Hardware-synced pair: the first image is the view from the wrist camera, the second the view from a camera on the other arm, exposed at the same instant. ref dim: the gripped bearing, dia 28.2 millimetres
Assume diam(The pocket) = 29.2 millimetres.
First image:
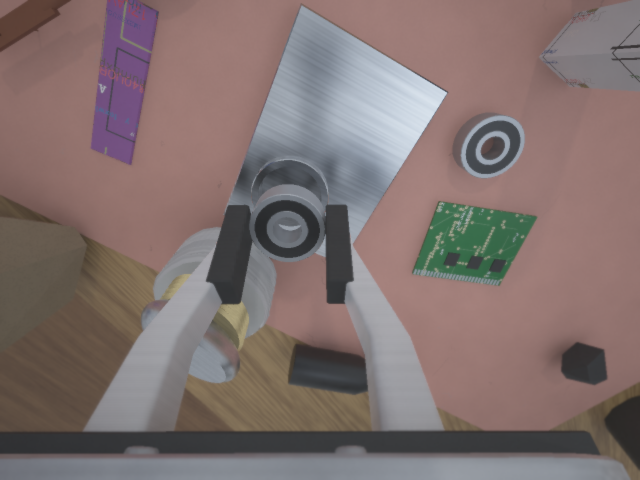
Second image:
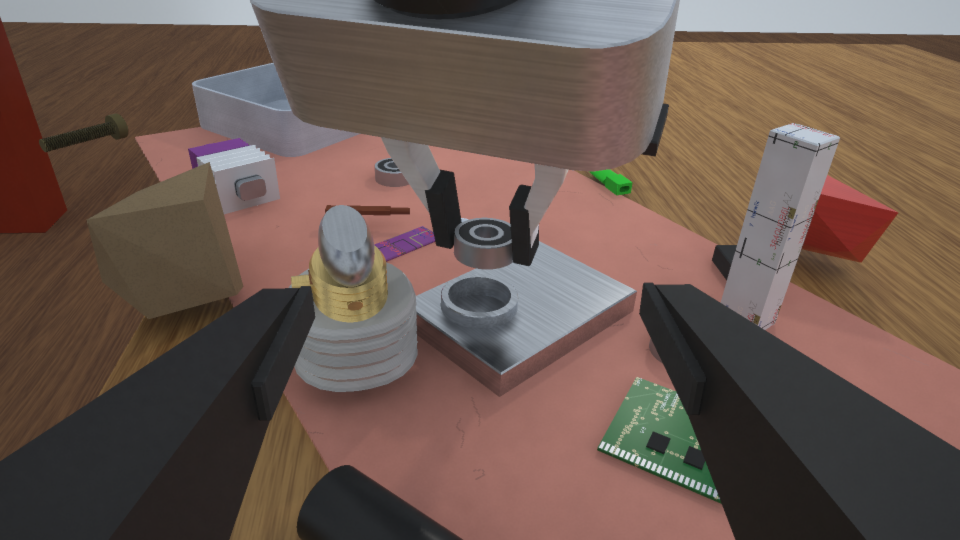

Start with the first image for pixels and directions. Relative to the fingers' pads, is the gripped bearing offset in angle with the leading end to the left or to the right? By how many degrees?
0°
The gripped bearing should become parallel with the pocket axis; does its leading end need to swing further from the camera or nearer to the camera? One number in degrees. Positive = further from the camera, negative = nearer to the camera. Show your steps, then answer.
Leading end at (289, 218)
10 mm back along its center line: (287, 229)
If it were straight, that would be at (287, 229)
The difference has a component of 0.0 px further from the camera
At about 2.4 px/mm, that's 0.0 / 2.4 = 0.0 mm
Its tail end leans asin(0.0 / 10) = 0° that way
Answer: 0
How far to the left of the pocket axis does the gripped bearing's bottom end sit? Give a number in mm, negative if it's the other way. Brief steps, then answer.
Leading end at (289, 218), pocket at (289, 198)
Gap along the axis ≈ 22.5 mm
Pushed straight in, it lands at (294, 197)
Its miss has a component of 3.9 px to the right
Scale that way ≈ 2.18 px/mm
Offset = 3.9 / 2.18 = 1.8 mm
Answer: -1.8
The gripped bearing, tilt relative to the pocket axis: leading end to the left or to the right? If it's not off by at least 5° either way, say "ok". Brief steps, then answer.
Leading end at (289, 218)
10 mm back along its center line: (287, 229)
If it were straight, that would be at (287, 229)
The difference has a component of 0.1 px to the left
At about 2.73 px/mm, that's 0.1 / 2.73 = 0.0 mm
Its tail end leans asin(0.0 / 10) = 0° that way
Answer: ok
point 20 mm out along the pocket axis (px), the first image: (285, 216)
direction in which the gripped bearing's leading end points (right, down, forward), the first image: [0.00, -0.49, 0.87]
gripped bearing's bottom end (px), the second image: (485, 252)
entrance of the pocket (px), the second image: (479, 294)
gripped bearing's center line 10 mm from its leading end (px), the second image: (486, 232)
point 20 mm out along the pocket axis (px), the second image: (481, 256)
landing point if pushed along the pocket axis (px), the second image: (483, 294)
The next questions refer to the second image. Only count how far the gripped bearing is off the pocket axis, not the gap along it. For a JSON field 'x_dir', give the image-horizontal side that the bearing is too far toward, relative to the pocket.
right
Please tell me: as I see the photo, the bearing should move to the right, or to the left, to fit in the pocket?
To the left
